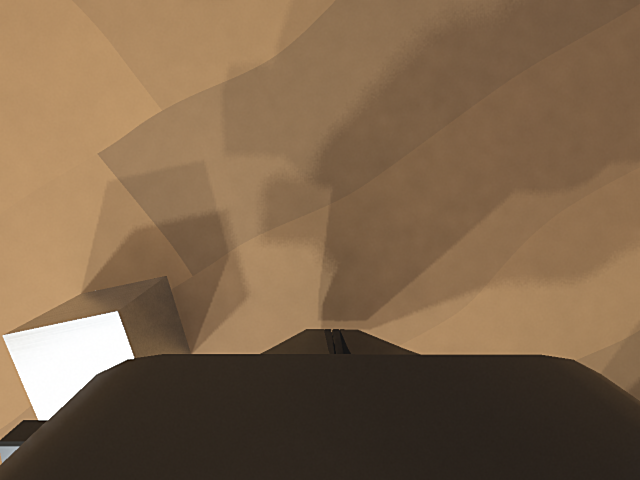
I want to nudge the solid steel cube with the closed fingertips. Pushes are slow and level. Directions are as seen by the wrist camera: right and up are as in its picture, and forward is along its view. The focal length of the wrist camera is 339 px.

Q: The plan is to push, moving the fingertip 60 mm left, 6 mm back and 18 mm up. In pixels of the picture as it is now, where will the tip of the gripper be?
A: (132, 284)

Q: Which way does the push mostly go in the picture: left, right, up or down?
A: left

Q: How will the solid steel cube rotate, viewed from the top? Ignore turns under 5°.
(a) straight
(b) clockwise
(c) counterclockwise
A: c

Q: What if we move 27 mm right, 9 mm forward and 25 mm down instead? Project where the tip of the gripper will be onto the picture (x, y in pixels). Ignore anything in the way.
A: (409, 405)
